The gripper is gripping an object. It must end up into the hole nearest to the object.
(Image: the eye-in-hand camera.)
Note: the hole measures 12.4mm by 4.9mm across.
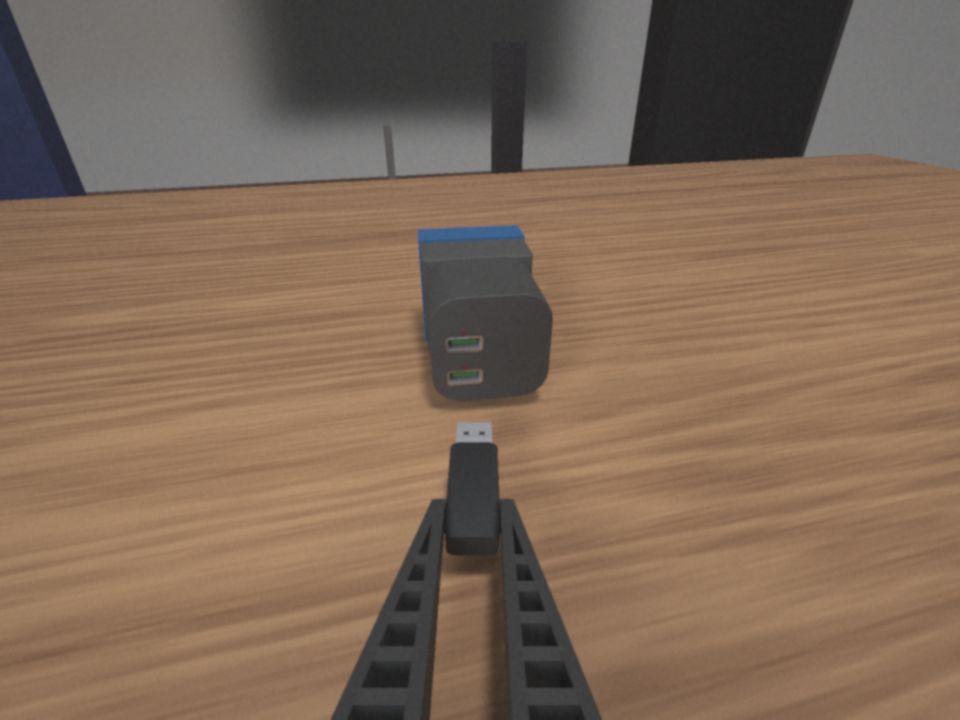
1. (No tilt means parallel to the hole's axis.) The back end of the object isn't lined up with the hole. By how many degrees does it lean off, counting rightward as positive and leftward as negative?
-8°
